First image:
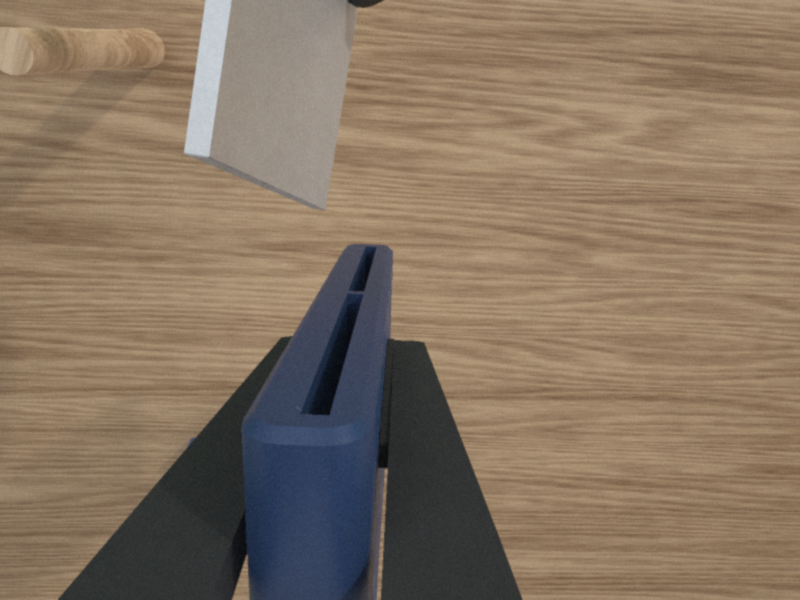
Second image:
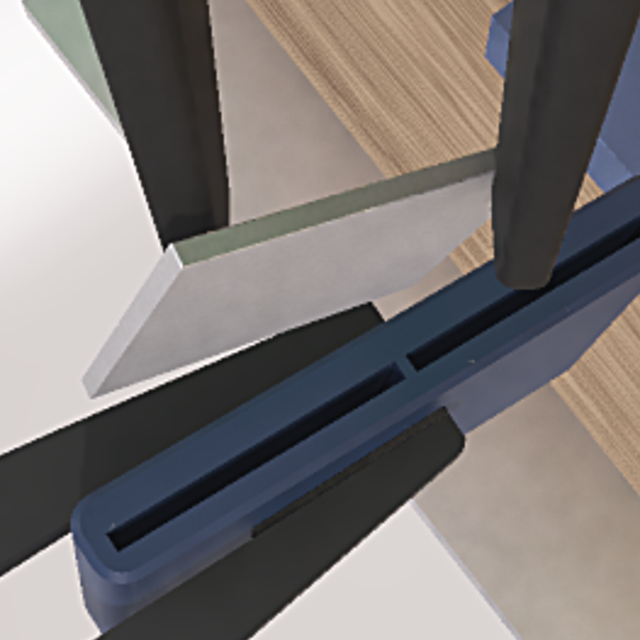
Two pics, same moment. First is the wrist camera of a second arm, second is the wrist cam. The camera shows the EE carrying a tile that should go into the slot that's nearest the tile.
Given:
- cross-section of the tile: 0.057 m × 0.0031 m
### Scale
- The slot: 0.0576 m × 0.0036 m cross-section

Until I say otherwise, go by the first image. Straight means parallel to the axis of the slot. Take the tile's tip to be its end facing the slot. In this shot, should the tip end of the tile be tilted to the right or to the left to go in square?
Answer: It should be tilted to the right.
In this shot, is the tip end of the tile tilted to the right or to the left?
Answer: It's tilted to the left.
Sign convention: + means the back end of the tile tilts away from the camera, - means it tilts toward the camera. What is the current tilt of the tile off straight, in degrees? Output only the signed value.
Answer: +10
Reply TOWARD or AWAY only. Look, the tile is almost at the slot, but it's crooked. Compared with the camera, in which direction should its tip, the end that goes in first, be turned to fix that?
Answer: AWAY
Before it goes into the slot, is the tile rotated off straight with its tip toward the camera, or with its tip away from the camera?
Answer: It's rotated with its tip toward the camera.
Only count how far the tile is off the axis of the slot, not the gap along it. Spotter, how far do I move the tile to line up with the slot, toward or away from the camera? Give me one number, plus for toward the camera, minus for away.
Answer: +6.0 mm
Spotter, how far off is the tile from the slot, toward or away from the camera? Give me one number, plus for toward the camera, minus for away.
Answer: -6.0 mm
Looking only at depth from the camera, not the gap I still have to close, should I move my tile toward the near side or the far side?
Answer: Toward the near side.
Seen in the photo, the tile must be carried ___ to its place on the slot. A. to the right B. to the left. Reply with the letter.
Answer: A
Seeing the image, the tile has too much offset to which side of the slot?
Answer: The left
